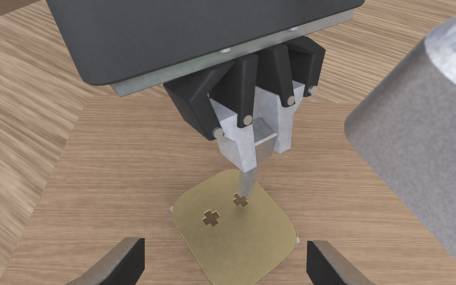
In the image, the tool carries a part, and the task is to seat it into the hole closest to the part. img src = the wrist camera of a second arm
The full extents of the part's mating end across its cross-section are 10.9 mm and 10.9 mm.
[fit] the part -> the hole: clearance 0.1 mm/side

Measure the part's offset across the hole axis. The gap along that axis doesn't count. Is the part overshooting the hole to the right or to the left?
right
